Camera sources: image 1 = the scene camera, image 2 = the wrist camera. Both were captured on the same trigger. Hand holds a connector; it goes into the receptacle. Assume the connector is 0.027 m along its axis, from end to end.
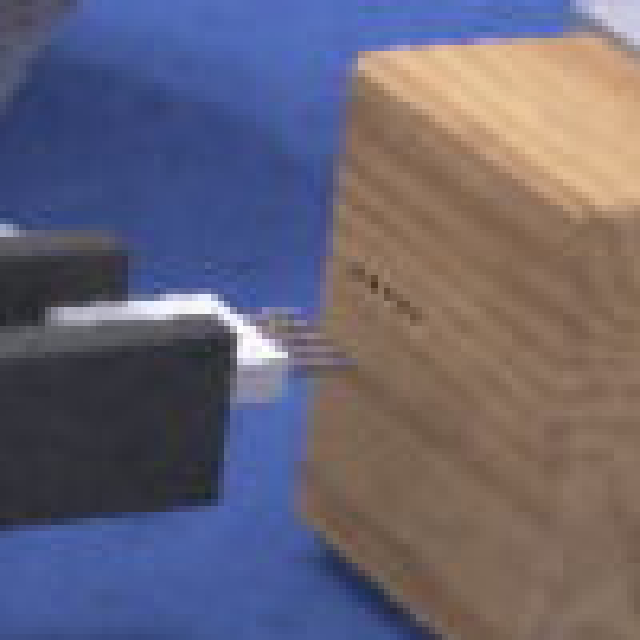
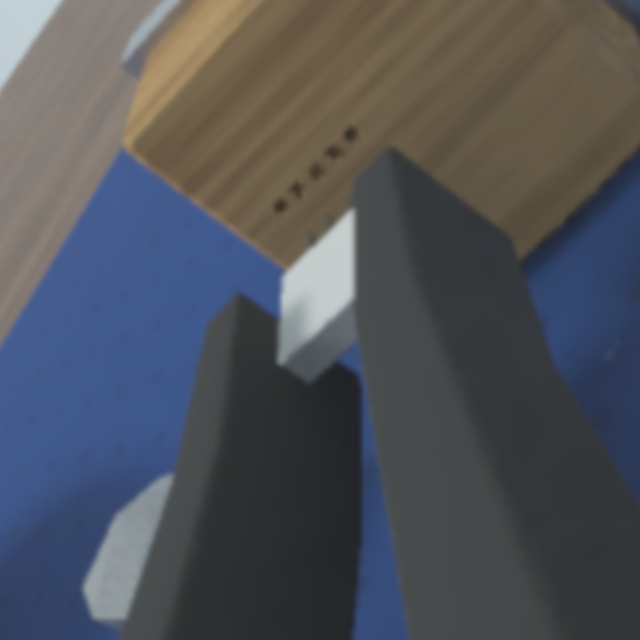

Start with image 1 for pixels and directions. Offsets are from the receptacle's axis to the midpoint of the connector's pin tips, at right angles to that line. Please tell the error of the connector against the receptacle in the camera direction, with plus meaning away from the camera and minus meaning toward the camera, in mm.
-1.5 mm
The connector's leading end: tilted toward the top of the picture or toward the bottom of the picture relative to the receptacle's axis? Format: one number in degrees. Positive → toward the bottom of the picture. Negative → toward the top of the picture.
0
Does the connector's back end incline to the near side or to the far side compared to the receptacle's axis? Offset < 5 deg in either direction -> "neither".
neither
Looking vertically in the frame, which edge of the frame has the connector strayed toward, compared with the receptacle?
The bottom edge
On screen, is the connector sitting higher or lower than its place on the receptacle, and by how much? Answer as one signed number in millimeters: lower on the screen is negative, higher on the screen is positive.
-3.7 mm
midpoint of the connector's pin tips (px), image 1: [328, 339]
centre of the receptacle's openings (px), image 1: [386, 297]
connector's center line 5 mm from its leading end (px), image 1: [282, 343]
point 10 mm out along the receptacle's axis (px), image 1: [296, 304]
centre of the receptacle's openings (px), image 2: [316, 172]
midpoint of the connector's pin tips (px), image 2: [348, 199]
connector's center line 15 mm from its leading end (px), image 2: [349, 264]
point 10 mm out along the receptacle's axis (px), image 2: [315, 211]
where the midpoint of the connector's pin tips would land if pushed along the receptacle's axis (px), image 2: [347, 170]
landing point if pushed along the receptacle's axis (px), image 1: [395, 333]
